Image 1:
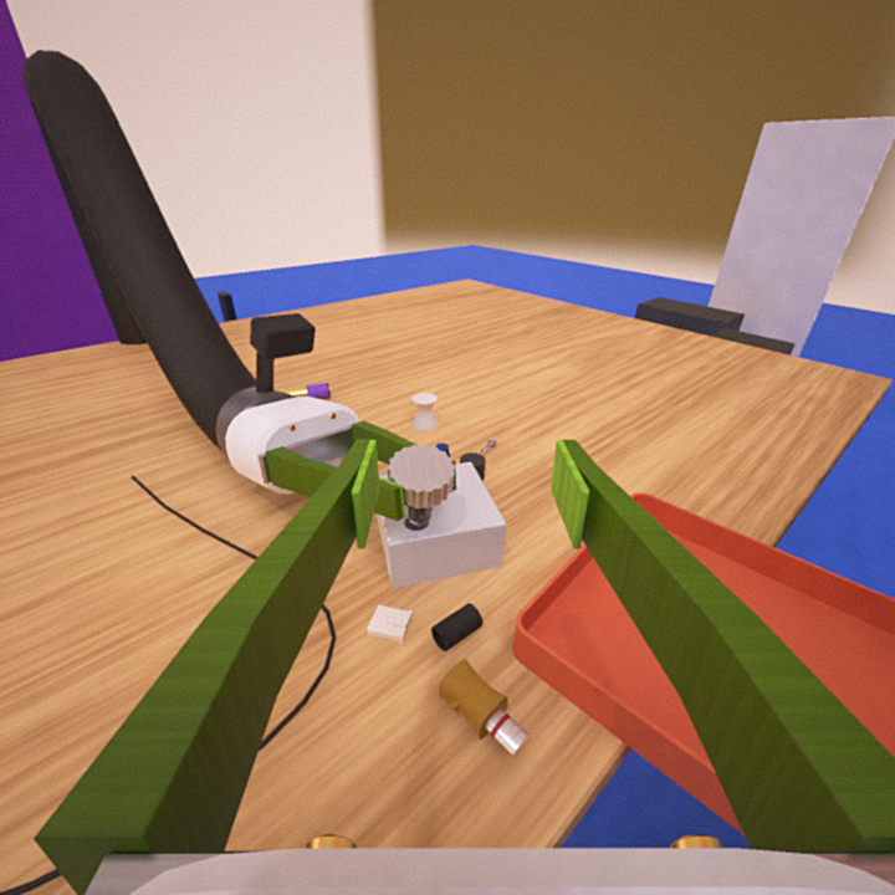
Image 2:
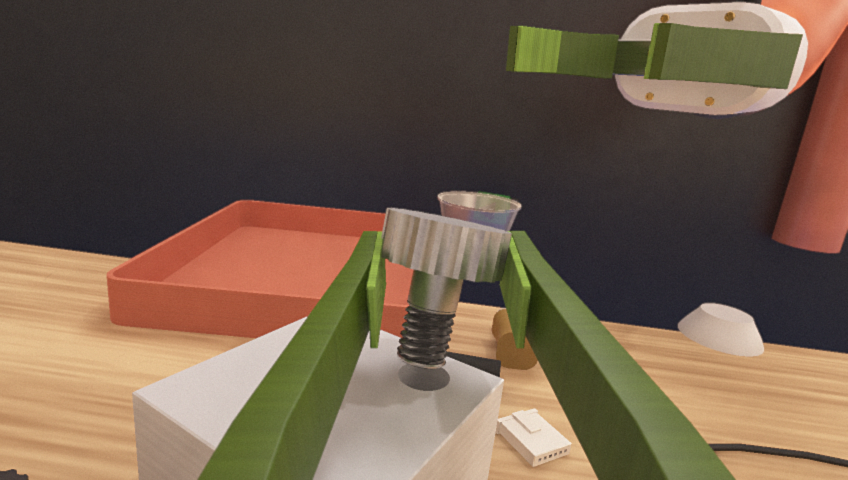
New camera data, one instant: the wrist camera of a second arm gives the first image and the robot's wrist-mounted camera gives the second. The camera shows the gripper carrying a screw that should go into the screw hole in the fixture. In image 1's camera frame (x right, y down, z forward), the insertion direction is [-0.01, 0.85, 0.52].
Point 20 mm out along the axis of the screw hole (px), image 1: [415, 497]
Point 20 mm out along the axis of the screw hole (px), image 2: [430, 317]
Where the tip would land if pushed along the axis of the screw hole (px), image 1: [419, 521]
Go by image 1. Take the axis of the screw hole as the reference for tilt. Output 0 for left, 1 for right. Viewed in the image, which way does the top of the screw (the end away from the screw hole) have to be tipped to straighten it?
0
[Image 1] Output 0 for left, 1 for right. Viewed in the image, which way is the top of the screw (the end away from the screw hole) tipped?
1
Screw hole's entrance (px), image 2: [424, 375]
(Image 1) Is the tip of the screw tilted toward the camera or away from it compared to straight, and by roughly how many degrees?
Away from the camera, 11°
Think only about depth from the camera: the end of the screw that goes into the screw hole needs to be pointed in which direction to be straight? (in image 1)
Toward the camera
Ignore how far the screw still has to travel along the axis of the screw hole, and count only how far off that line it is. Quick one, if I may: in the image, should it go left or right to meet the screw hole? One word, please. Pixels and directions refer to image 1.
left
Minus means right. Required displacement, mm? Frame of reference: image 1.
1.7 mm
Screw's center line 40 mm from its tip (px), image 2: [446, 234]
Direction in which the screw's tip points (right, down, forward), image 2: [-0.20, 0.98, 0.10]
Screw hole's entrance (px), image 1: [416, 522]
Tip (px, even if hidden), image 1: [419, 515]
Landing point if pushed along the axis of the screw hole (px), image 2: [419, 373]
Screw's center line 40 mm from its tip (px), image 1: [421, 472]
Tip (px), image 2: [420, 359]
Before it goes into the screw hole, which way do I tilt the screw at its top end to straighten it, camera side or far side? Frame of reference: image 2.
Camera side
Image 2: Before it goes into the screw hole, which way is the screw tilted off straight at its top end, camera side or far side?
Far side
